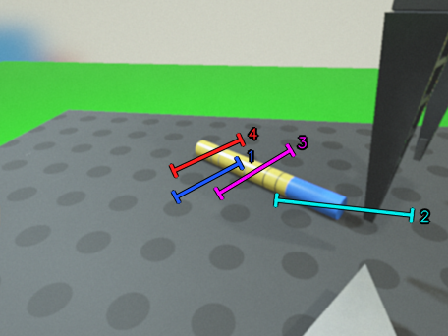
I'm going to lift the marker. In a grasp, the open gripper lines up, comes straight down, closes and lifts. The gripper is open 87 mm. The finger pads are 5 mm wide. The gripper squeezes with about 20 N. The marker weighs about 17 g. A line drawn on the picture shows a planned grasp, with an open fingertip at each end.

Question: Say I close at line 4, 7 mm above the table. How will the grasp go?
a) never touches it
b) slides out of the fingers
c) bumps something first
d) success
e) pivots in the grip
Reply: d
